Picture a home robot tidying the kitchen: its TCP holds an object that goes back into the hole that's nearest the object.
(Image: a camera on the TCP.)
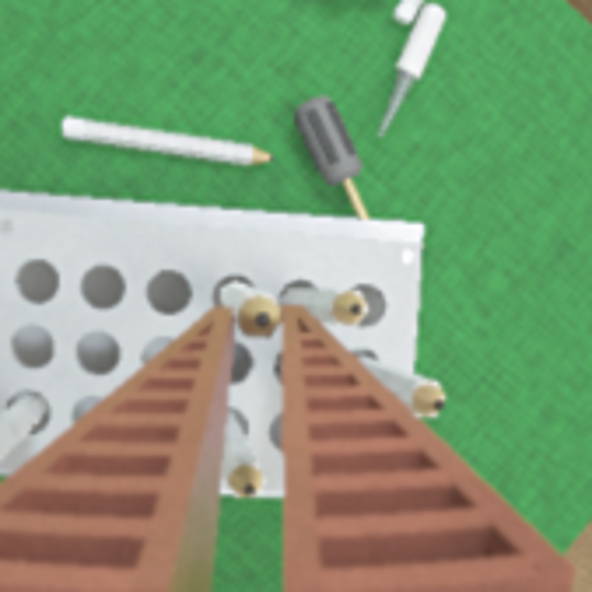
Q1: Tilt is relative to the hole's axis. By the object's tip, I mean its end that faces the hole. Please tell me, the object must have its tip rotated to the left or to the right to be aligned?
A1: To the left.
